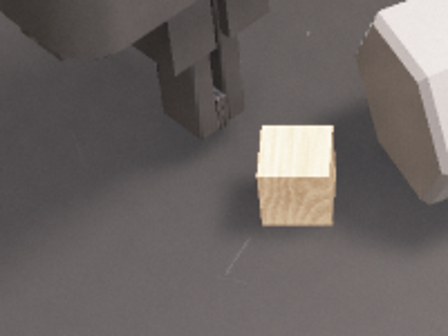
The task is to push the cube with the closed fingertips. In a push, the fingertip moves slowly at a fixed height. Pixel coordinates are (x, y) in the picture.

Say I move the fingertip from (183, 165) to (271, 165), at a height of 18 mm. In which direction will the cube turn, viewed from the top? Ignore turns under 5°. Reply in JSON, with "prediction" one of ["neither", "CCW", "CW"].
{"prediction": "neither"}
